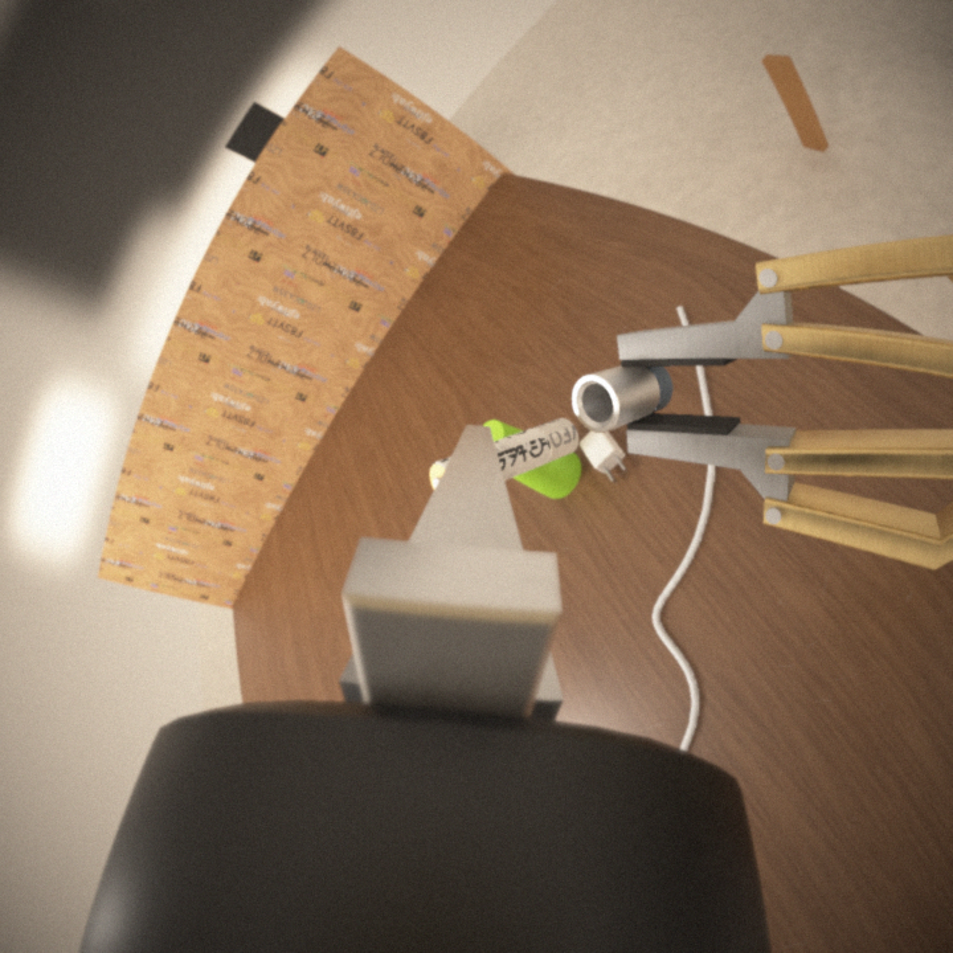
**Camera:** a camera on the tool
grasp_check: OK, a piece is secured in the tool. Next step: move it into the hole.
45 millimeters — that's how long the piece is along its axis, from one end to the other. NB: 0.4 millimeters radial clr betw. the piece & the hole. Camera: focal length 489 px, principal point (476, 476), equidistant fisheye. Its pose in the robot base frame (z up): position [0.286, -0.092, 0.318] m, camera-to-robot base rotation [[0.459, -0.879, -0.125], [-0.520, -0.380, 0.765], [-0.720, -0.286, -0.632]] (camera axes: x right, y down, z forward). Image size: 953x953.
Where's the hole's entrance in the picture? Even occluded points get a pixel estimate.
(594, 404)

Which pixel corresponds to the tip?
(566, 435)

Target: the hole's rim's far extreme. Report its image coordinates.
(580, 409)

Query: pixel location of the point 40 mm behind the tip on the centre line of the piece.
(454, 478)

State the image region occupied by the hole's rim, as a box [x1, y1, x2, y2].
[579, 384, 610, 423]

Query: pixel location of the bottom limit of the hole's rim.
(601, 423)

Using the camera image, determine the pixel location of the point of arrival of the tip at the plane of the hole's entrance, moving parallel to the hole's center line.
(572, 433)

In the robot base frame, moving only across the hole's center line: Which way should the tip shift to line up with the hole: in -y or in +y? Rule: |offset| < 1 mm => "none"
-y

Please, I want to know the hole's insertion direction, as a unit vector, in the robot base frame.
[0.56, 0.12, -0.82]

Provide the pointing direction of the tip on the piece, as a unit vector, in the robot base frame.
[0.56, 0.12, -0.82]

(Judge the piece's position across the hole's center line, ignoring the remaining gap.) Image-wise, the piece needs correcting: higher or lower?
Higher

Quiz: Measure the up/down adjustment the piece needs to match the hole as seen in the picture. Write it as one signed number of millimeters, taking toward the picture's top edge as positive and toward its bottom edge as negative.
+6 mm

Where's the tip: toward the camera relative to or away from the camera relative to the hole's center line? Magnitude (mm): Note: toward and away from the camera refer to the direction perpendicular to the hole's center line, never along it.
Away, 12 mm

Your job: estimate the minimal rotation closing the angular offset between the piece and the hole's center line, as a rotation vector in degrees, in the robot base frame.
[0, 0, 0]
